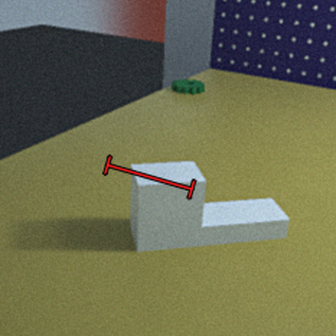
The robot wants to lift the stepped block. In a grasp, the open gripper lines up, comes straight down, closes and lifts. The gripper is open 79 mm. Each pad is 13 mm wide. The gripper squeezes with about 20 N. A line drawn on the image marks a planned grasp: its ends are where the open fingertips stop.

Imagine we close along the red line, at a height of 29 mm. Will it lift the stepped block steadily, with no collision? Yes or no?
No
